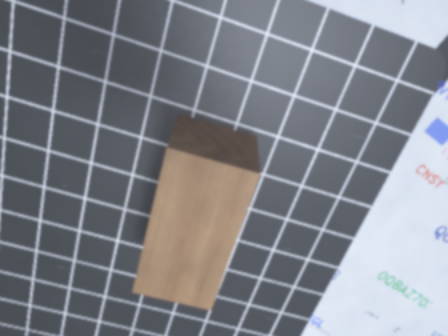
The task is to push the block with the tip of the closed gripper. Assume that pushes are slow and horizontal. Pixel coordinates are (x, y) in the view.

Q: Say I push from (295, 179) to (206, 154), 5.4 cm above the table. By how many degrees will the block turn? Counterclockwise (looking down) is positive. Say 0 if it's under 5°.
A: 28
